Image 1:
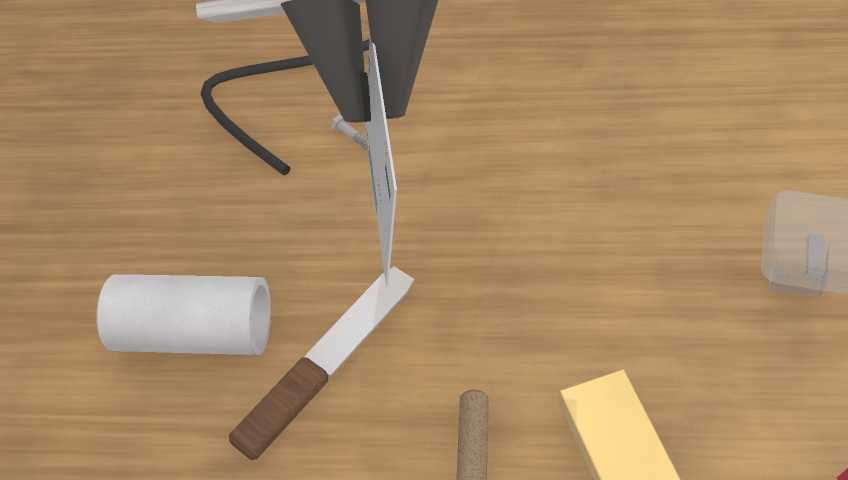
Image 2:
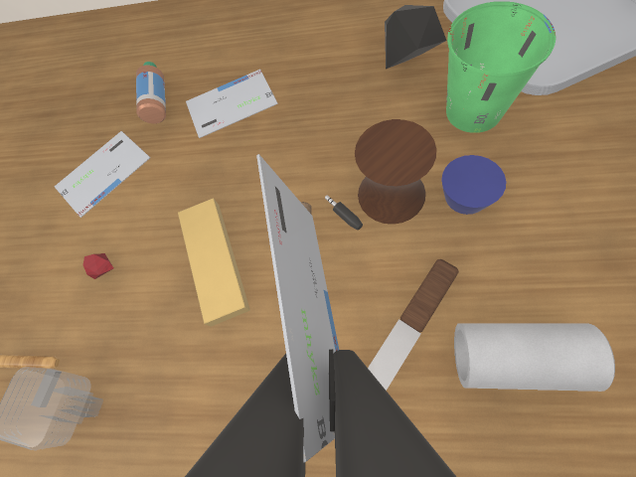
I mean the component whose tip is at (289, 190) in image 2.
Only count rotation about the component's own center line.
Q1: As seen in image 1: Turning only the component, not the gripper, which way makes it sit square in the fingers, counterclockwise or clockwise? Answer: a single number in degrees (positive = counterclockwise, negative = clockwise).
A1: 17

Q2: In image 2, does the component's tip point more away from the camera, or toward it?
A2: Away
